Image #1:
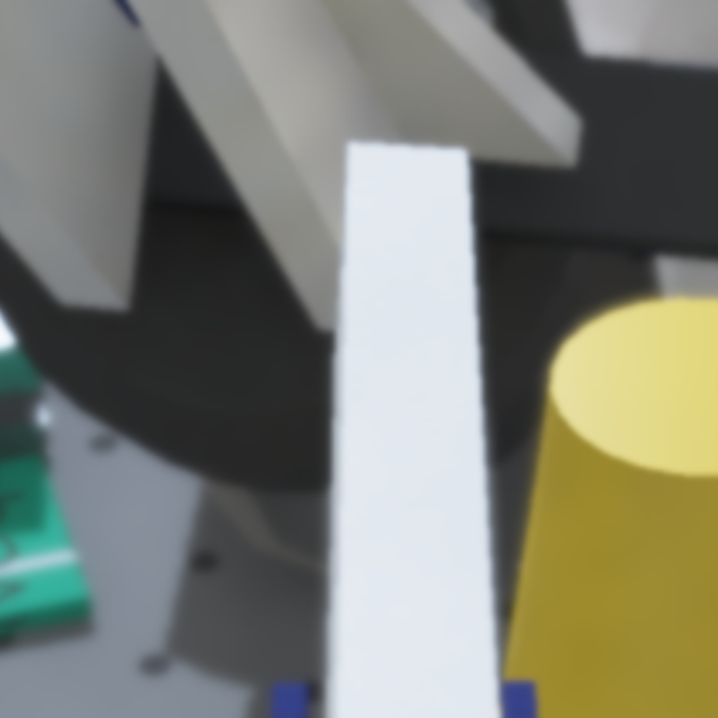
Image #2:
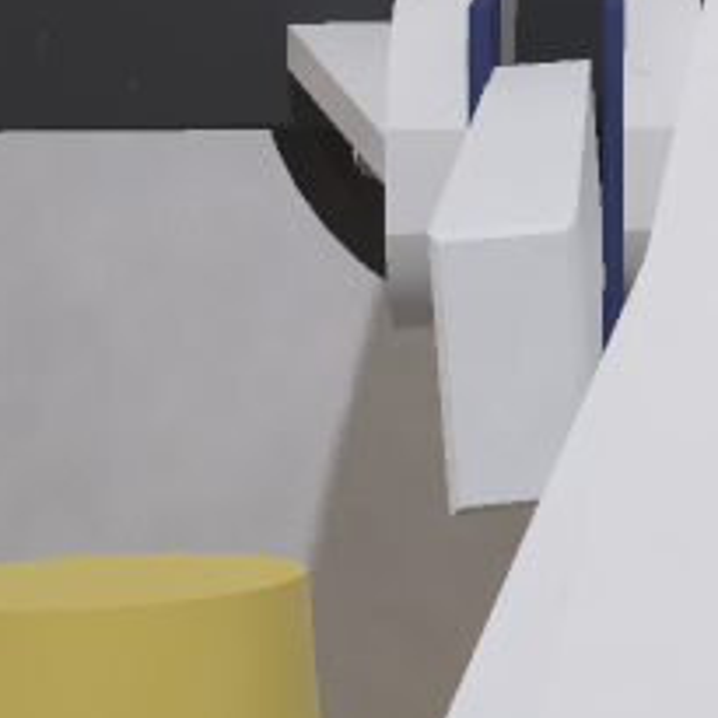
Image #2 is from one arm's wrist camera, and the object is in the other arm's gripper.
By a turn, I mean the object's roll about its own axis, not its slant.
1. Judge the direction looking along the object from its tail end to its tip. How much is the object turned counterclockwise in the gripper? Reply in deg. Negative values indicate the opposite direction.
-5
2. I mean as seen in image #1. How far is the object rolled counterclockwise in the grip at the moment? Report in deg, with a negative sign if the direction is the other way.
-5
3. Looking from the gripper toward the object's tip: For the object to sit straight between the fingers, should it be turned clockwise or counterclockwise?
Counterclockwise
